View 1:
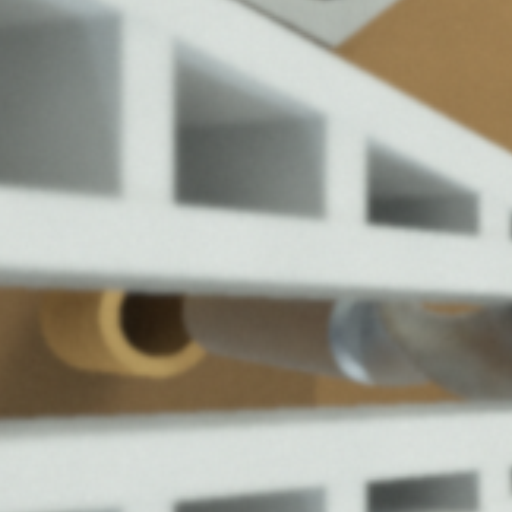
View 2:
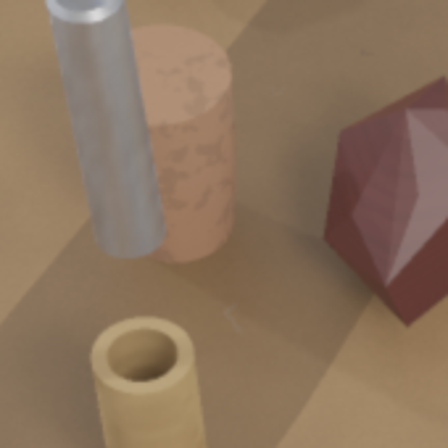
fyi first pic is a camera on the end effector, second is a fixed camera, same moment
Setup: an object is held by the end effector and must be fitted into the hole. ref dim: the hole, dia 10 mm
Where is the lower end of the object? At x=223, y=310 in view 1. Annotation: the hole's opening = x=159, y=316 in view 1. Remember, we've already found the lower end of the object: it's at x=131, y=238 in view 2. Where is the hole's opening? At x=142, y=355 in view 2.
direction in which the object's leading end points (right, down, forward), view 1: [-0.53, -0.06, 0.85]
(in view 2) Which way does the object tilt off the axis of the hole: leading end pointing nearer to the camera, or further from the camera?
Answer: nearer
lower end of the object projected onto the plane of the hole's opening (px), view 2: x=148, y=353
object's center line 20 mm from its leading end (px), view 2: x=109, y=126
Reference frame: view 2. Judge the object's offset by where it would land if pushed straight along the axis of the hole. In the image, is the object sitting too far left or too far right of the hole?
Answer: Right
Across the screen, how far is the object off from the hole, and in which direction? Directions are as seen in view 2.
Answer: 0.9 mm to the right
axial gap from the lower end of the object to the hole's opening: 23.2 mm
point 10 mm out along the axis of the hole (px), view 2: x=135, y=306
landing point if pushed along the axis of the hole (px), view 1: x=155, y=310
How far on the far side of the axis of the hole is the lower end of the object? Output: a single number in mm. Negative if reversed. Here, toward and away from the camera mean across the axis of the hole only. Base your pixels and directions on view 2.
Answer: 0.1
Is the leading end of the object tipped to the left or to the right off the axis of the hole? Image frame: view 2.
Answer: right
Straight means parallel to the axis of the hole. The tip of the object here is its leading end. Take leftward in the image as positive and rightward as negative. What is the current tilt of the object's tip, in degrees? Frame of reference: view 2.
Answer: -2°
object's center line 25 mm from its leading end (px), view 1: x=310, y=322
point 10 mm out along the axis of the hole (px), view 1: x=187, y=316
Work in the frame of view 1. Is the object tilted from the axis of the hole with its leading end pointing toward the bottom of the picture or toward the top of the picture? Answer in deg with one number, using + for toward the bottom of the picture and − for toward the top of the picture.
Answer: -2
